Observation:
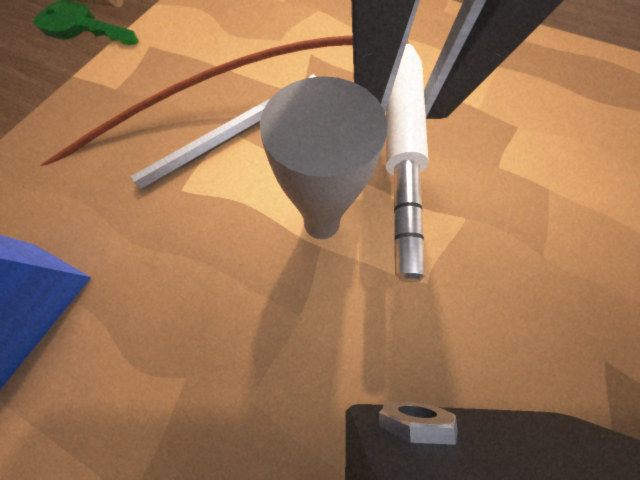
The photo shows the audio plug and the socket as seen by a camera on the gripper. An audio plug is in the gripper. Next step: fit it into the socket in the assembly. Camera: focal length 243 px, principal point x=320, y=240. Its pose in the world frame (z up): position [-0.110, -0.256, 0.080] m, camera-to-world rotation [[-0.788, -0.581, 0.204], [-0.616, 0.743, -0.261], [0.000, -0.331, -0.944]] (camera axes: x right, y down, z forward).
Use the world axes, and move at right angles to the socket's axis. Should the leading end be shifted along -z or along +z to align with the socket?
-z

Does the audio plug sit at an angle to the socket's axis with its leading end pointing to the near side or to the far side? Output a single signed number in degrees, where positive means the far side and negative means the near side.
-1

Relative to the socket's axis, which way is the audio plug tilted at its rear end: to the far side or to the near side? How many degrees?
far side, 1 deg

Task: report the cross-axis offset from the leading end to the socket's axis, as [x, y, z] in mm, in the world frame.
[0.4, 0.3, -0.9]

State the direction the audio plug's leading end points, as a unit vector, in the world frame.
[-0.54, 0.84, 0.00]

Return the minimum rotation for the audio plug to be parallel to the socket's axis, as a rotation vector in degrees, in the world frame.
[0, 0, 3]

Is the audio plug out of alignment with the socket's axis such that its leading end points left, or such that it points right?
left

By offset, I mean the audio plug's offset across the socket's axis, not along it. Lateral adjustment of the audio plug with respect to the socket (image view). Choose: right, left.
Left

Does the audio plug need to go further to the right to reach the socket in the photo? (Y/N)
N

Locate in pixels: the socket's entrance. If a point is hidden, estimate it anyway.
x=417, y=411

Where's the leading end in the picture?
x=410, y=280

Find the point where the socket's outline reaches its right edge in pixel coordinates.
x=437, y=414

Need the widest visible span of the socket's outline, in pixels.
40 px

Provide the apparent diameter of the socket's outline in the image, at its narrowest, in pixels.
11 px

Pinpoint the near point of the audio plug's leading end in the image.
x=409, y=278

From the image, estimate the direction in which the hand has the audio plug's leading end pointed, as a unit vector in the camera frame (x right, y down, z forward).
[-0.09, 0.94, -0.33]

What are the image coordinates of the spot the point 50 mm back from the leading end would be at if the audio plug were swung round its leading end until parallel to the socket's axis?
x=395, y=106

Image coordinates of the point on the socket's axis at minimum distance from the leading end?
x=406, y=281

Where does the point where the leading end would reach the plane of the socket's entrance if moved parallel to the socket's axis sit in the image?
x=421, y=413
